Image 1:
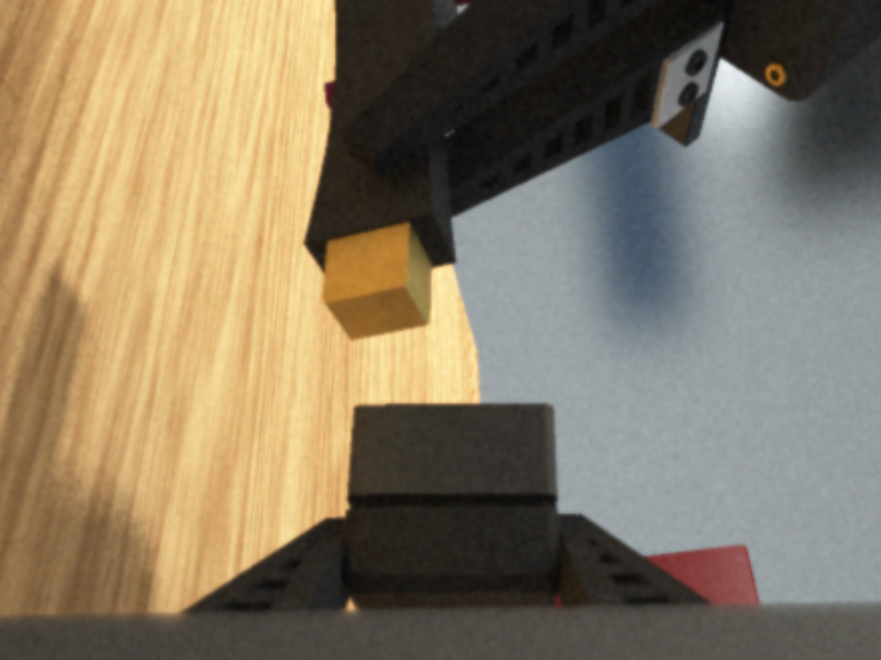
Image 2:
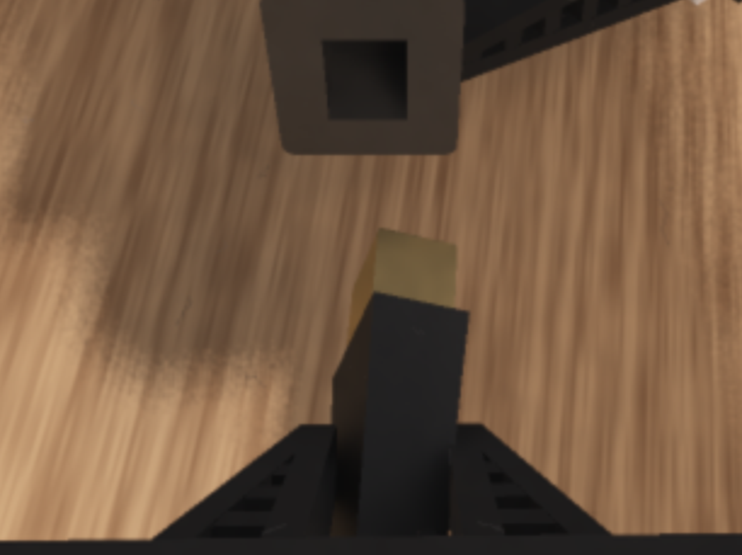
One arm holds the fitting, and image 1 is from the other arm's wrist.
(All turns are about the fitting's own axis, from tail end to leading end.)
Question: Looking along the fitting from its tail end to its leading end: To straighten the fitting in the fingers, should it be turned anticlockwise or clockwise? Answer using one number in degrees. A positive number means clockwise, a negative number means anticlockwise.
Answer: -16

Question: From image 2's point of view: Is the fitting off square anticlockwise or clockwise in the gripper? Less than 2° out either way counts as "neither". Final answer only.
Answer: clockwise

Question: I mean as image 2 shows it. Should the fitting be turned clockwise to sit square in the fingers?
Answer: no
